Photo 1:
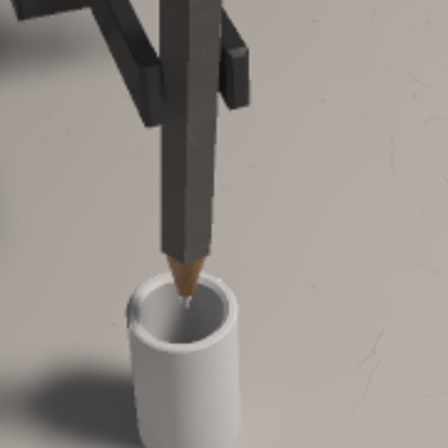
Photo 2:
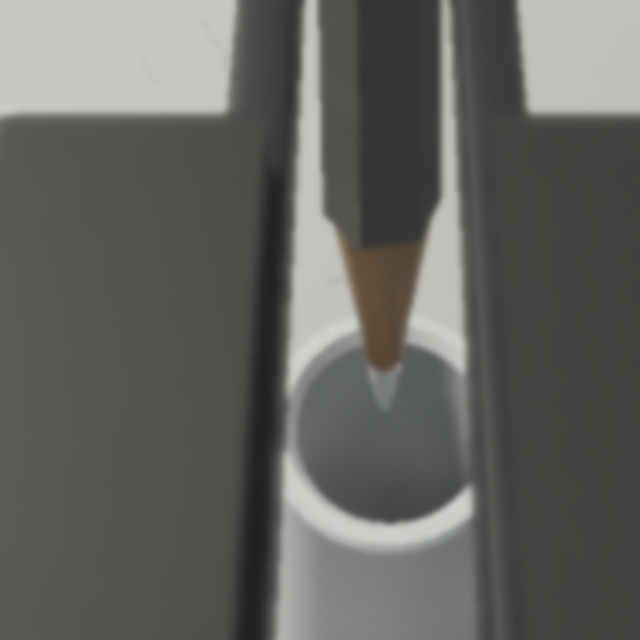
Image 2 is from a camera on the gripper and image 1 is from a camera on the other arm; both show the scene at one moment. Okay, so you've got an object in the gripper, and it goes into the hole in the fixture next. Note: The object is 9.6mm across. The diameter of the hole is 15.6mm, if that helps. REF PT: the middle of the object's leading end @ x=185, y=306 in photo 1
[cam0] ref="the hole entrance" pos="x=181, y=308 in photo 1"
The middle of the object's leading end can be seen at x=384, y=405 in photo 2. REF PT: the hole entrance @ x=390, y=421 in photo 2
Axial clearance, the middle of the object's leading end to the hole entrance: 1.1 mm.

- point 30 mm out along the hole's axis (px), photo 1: x=173, y=186
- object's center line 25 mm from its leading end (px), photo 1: x=186, y=222
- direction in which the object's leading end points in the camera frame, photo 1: [-0.05, 0.60, 0.80]
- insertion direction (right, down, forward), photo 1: [0.01, 0.72, 0.69]
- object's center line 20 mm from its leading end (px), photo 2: x=382, y=203
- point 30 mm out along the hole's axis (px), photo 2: x=390, y=164
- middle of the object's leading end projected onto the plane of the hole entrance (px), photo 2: x=384, y=413
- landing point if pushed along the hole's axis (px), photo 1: x=185, y=310
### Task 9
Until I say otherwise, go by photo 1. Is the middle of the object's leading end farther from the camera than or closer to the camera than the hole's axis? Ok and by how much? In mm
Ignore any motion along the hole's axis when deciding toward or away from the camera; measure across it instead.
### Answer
0.5 mm closer
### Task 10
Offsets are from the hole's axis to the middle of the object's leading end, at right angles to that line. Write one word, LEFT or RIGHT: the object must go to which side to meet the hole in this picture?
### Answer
LEFT
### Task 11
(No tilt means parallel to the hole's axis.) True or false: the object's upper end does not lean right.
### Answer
false
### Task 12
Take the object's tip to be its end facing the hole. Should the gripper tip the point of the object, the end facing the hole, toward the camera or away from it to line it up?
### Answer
Toward the camera
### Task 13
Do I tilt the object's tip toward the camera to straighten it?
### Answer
Yes.
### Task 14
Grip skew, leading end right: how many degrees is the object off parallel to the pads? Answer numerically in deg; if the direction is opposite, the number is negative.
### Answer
-1
